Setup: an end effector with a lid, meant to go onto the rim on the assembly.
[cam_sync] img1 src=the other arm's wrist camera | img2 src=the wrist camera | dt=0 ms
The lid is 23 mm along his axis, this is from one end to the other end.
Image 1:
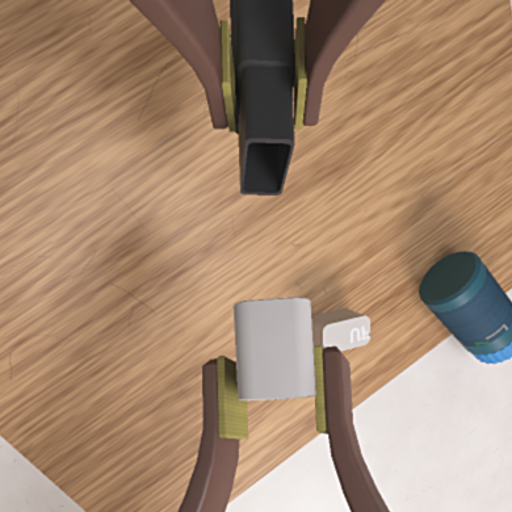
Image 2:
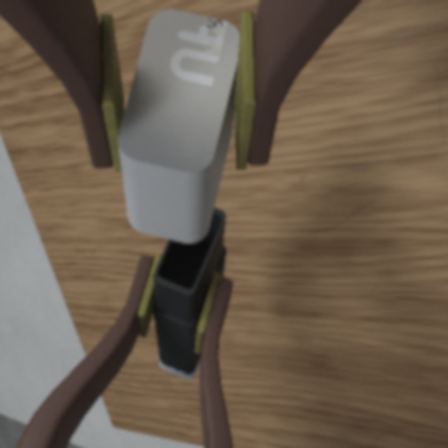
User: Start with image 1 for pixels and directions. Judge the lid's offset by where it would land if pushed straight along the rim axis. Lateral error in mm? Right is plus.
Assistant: 0.7 mm
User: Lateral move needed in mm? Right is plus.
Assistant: -0.7 mm
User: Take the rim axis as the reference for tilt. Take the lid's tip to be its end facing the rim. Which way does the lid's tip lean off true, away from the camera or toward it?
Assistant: Toward
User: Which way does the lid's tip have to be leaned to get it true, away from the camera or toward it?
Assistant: Away
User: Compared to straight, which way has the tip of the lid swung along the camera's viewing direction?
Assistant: Toward the camera
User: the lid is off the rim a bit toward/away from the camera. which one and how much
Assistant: toward, 5.7 mm
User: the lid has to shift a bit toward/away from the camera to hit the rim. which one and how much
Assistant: away, 5.7 mm
